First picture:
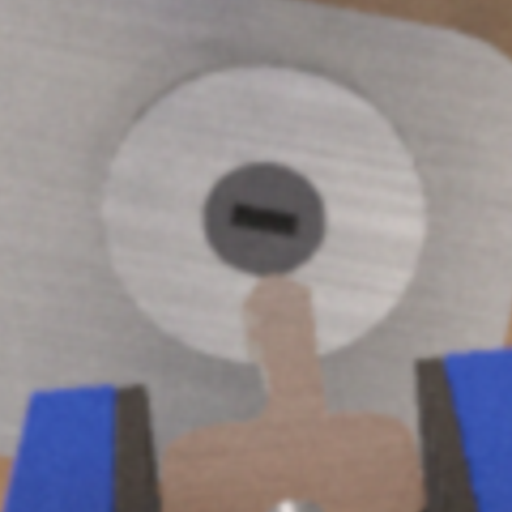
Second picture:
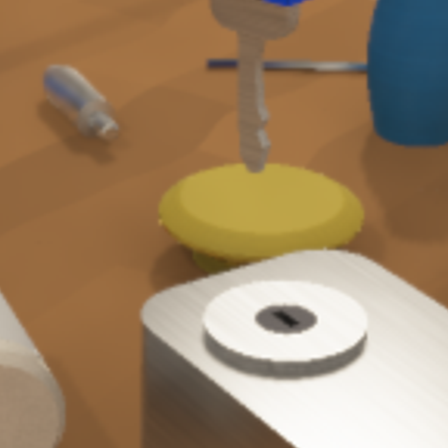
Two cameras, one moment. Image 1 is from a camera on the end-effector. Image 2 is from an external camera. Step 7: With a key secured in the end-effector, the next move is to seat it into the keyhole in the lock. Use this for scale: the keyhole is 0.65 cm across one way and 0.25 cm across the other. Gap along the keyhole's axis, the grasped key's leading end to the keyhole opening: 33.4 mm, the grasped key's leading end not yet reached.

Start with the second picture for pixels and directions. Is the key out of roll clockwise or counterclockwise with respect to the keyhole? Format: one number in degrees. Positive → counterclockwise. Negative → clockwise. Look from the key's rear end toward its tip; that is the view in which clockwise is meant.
15
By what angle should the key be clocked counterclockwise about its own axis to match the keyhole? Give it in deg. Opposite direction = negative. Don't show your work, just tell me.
-15
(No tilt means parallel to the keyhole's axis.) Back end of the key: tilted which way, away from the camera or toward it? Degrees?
Away from the camera, 2°
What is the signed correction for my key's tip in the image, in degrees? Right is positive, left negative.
-2°
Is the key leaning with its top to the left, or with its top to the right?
Top to the left
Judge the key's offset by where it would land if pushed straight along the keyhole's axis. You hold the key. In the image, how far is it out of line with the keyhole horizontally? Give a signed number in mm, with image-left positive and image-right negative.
+7 mm
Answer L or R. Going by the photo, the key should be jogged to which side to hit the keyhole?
R
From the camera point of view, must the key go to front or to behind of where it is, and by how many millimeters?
To behind, 5 mm
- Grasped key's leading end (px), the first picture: (272, 287)
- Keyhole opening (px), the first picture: (264, 220)
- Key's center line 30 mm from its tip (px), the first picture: (289, 457)
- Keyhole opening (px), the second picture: (285, 318)
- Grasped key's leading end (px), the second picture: (255, 170)
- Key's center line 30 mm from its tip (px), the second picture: (254, 14)
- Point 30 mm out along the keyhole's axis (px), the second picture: (291, 177)
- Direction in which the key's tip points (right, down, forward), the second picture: [-0.01, 0.93, 0.37]
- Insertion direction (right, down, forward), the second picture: [-0.05, 0.91, 0.41]
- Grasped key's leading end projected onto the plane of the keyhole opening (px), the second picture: (250, 330)
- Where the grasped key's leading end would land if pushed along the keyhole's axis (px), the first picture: (278, 142)
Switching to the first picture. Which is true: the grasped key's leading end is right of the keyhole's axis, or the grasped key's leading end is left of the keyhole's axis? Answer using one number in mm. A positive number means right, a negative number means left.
1
